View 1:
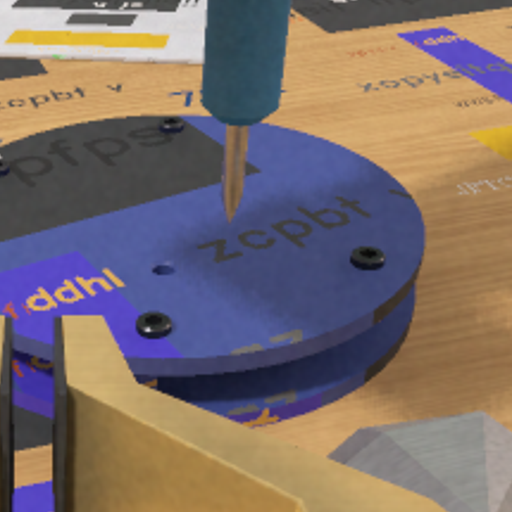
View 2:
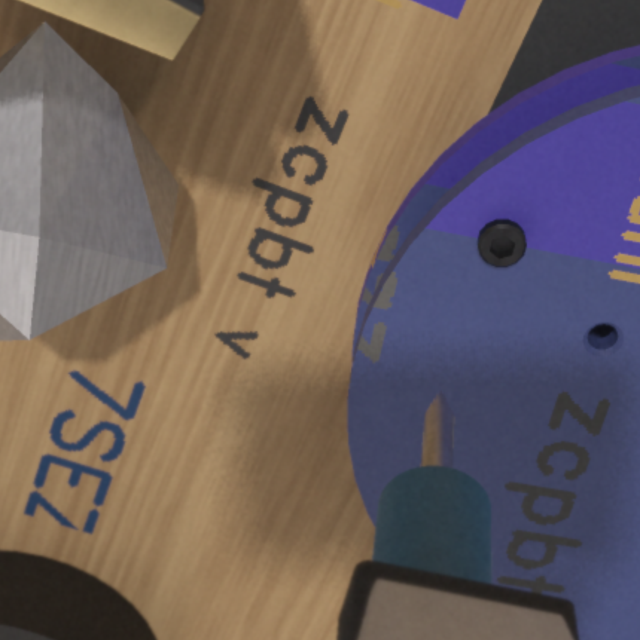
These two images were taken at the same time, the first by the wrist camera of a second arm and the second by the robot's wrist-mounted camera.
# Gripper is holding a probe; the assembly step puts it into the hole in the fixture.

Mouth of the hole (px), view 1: (163, 267)
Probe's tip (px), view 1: (229, 223)
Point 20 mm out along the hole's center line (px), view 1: (164, 159)
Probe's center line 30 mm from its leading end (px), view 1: (247, 18)
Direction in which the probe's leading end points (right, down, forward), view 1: [0.03, 0.82, 0.58]
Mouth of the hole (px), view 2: (603, 339)
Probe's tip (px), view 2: (440, 391)
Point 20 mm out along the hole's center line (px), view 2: (626, 441)
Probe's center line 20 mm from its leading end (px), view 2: (434, 520)
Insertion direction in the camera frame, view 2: [0.00, -0.54, 0.84]
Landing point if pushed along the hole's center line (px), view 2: (438, 300)
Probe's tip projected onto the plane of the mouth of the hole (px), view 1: (223, 329)
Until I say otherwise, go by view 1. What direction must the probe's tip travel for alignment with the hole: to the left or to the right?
Left
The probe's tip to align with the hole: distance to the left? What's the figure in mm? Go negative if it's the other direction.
9.8
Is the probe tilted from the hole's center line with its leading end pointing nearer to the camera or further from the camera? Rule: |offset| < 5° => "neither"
neither
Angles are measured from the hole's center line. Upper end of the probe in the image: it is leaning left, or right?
right
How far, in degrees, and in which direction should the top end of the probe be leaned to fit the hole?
2° to the left
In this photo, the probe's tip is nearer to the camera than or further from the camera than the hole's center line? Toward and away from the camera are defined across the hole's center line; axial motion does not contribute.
Nearer
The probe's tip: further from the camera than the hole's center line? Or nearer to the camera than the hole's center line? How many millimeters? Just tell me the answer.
Nearer, 17.8 mm
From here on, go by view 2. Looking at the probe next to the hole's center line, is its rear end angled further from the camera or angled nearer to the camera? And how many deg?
0°
